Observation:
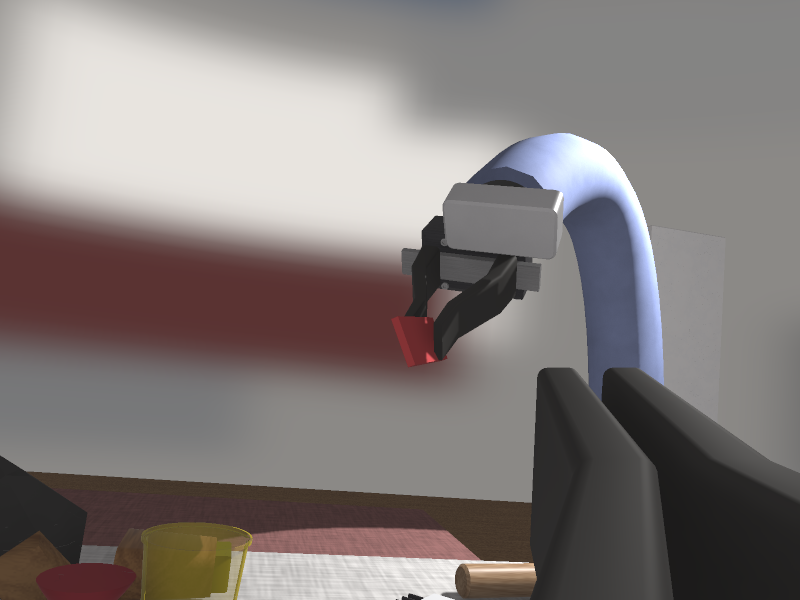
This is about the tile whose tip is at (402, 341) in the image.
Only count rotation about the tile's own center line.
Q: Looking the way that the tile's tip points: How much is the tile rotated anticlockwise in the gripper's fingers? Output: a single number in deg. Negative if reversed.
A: -29

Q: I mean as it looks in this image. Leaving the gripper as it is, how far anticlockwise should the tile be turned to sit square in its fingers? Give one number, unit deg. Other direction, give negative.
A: -29

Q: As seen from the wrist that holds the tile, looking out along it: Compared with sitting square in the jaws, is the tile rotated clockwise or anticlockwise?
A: clockwise

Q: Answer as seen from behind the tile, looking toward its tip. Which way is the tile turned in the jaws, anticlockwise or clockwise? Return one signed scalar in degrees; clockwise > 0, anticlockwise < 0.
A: 29
